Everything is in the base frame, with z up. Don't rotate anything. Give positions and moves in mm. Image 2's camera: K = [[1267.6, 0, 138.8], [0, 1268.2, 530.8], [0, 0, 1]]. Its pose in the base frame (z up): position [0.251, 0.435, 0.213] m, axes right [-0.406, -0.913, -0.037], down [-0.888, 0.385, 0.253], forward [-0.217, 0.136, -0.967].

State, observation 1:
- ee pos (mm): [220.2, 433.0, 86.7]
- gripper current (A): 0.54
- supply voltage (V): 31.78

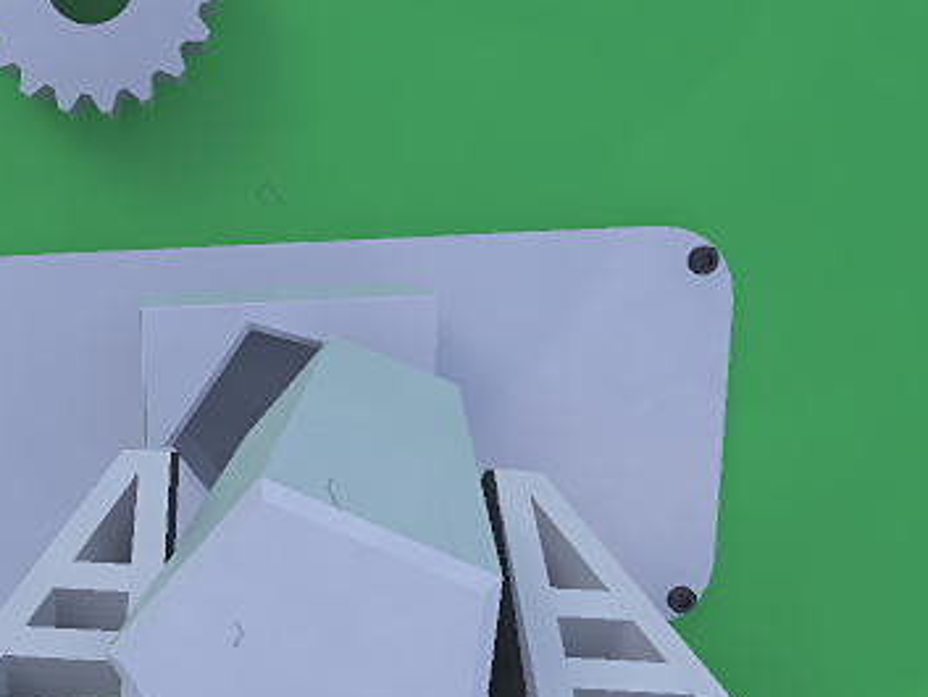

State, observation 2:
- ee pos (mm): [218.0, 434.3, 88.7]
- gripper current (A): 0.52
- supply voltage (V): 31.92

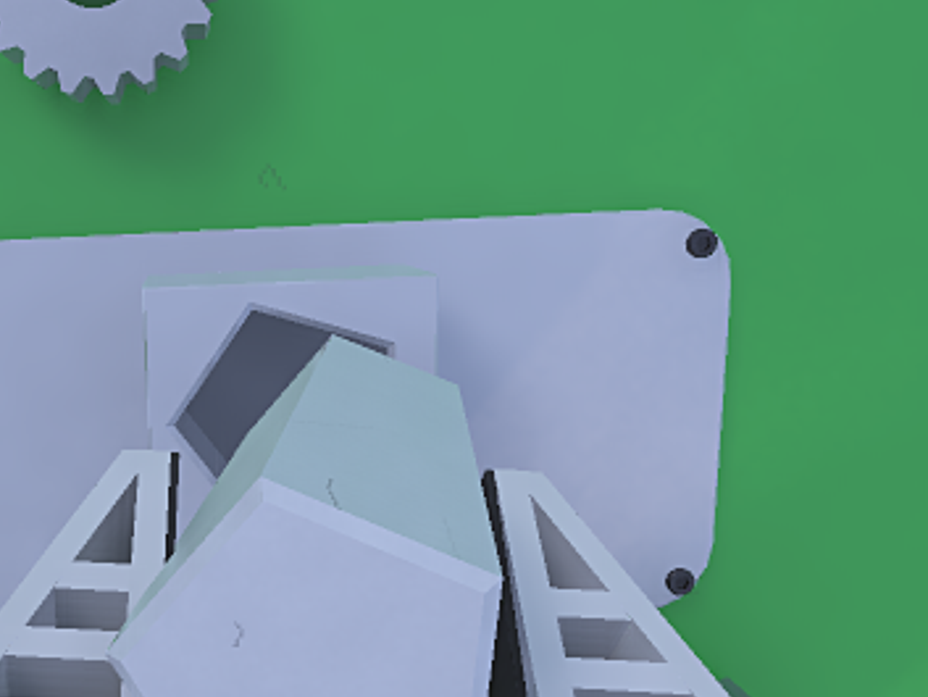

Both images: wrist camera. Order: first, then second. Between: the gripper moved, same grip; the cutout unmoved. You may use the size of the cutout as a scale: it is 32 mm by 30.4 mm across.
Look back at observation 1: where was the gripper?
[220.2, 433.0, 86.7]
